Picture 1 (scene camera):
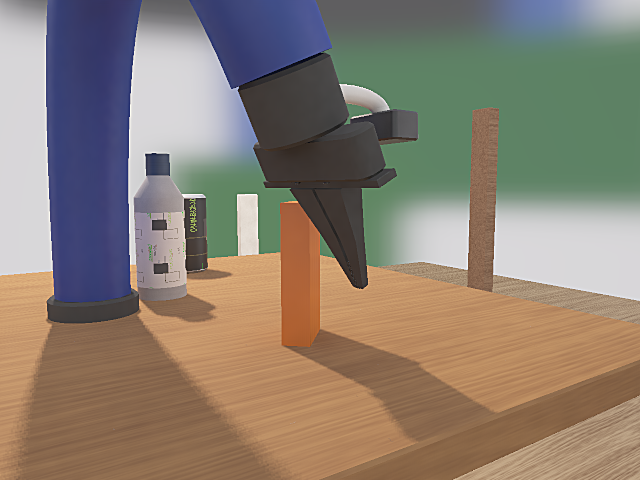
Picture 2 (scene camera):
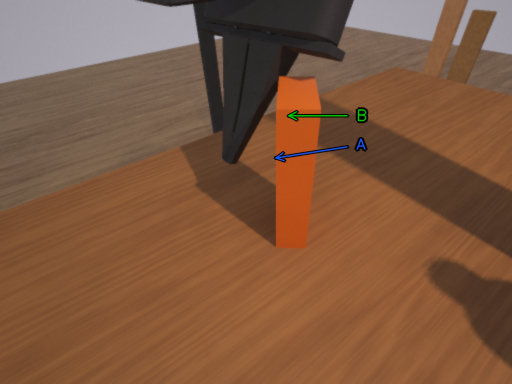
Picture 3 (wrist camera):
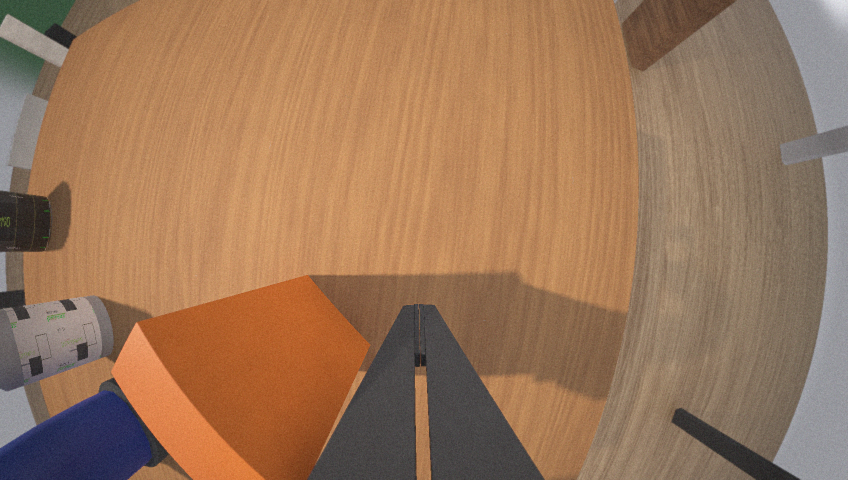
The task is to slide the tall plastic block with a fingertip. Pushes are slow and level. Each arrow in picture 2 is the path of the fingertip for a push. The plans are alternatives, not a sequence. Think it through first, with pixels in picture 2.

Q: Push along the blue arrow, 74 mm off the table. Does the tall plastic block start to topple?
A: Center of mass: [293, 169]
Path: [347, 146] to [276, 158]
The push is 74 mm up, and the edge of the base is 14 mm past the center of mass.
Tipping takes table friction over about 0.2, and most tables have more.
Answer: Yes

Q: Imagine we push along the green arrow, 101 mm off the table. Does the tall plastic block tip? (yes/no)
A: Center of mass: [293, 169]
Path: [347, 115] to [288, 115]
The push is 101 mm up, and the edge of the base is 13 mm past the center of mass.
Tipping takes table friction over about 0.1, and most tables have more.
Answer: yes
